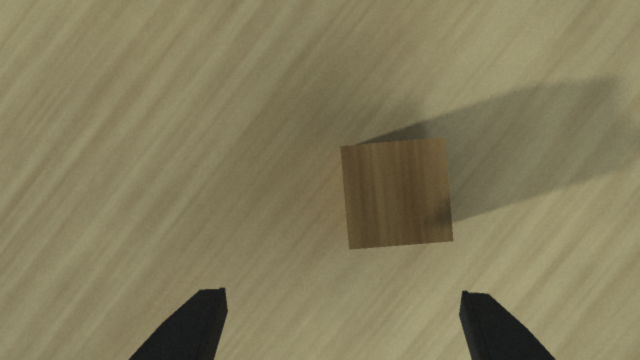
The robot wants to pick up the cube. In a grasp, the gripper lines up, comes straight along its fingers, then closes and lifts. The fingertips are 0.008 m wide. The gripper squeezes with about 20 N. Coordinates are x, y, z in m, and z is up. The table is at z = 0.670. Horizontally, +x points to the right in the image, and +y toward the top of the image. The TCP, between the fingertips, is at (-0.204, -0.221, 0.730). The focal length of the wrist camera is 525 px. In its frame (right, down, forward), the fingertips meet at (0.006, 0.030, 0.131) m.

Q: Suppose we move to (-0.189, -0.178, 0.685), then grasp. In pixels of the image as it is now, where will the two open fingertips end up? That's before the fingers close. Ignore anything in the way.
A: (301, 136) and (477, 136)

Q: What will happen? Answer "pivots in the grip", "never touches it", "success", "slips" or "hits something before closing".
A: success
